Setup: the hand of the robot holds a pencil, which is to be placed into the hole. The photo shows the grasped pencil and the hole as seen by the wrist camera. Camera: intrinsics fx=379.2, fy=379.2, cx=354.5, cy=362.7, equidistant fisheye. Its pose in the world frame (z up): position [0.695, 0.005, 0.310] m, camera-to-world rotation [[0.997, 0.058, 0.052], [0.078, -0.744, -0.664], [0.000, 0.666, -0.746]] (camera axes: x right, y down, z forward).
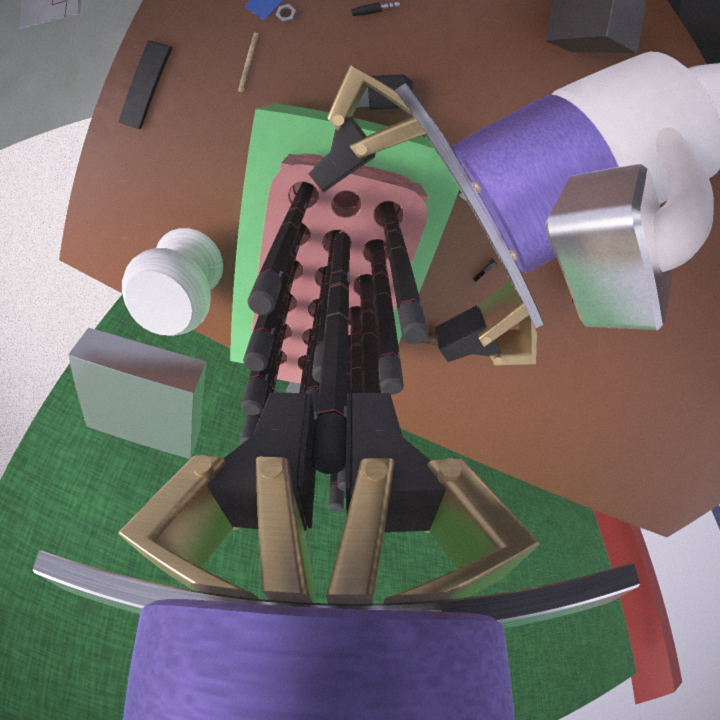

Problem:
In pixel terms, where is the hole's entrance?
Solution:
[346, 204]
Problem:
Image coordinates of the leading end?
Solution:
[342, 230]
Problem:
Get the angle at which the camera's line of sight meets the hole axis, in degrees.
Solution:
18 deg
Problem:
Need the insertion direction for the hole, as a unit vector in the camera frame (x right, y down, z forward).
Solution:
[0.00, -0.67, 0.75]
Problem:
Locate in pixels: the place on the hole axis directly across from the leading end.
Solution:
[346, 211]
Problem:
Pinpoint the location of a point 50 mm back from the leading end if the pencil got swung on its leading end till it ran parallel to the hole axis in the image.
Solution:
[339, 273]
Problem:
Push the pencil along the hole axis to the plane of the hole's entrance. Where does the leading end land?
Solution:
[343, 222]
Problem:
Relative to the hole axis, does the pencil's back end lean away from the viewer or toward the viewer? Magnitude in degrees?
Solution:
0 deg
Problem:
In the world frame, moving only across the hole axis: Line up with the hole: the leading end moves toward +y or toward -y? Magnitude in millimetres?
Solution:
+y, 11.0 mm
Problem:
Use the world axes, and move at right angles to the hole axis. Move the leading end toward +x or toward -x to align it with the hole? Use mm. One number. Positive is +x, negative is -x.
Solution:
1.1
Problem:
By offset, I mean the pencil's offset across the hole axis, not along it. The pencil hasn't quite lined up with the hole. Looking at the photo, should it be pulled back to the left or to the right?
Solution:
It should be pulled back to the right.
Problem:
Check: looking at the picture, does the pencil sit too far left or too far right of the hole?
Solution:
Too far left
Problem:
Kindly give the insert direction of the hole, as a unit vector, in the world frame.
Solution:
[0.00, 0.00, -1.00]
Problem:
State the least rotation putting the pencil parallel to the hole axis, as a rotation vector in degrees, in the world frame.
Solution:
[0, 0, 0]
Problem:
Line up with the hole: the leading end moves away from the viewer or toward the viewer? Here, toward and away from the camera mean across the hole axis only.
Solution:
Toward
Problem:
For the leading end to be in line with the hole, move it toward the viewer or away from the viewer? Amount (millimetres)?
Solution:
Toward, 11.0 mm
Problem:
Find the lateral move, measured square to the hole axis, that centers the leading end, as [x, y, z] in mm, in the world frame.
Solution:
[1.1, 11.0, 0.0]
